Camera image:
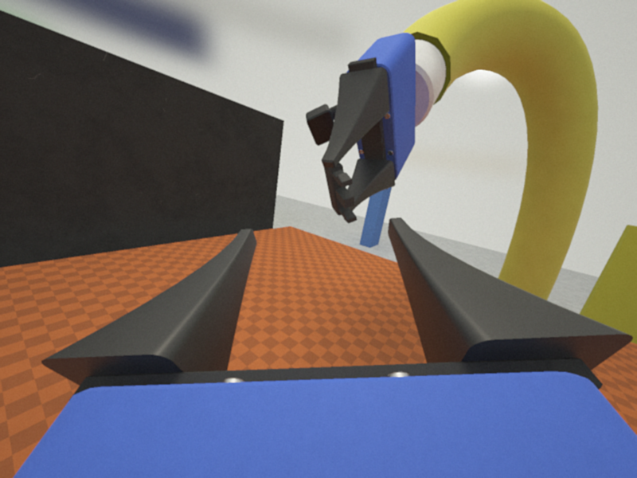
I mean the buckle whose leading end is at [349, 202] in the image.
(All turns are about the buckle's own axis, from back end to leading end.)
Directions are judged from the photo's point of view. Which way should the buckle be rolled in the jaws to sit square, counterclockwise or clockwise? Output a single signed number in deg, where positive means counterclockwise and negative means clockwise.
9
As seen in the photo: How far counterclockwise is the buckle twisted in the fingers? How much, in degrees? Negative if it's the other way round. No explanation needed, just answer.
-9
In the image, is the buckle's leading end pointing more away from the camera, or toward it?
toward
